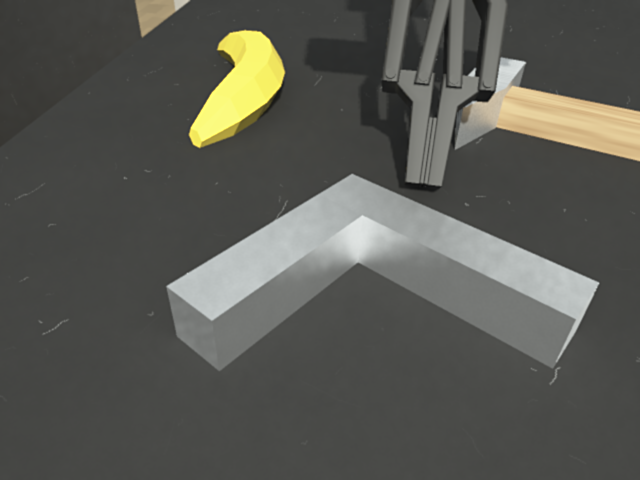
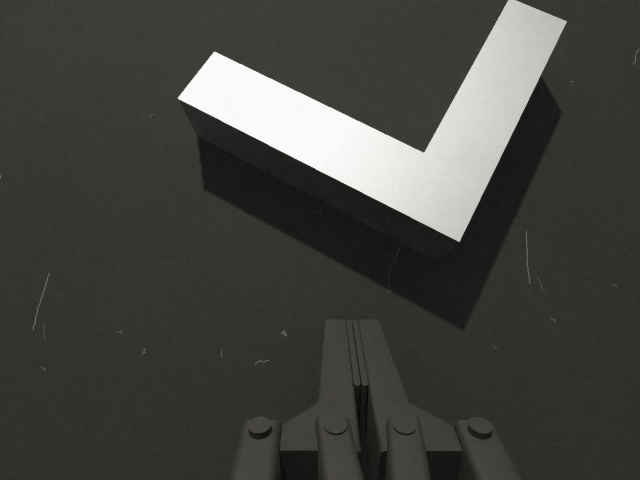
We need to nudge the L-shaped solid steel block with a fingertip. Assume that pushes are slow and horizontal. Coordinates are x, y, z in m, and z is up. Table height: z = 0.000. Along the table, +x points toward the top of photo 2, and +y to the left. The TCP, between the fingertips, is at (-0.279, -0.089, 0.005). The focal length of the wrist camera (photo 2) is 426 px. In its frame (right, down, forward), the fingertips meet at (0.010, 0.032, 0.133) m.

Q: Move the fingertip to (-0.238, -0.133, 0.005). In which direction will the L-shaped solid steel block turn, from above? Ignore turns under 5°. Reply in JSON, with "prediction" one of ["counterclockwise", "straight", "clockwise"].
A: {"prediction": "counterclockwise"}

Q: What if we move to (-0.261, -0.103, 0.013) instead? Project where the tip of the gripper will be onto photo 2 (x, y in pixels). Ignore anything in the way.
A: (397, 280)

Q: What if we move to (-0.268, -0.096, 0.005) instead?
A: (373, 306)
